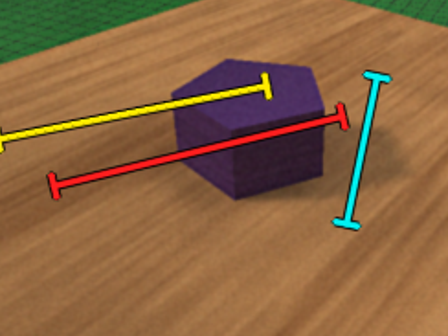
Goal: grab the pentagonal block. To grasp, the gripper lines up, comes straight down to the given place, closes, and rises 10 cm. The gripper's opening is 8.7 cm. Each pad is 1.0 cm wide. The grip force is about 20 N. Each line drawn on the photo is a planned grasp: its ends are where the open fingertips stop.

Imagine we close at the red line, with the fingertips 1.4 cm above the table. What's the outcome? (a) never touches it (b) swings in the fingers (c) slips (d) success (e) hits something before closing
d
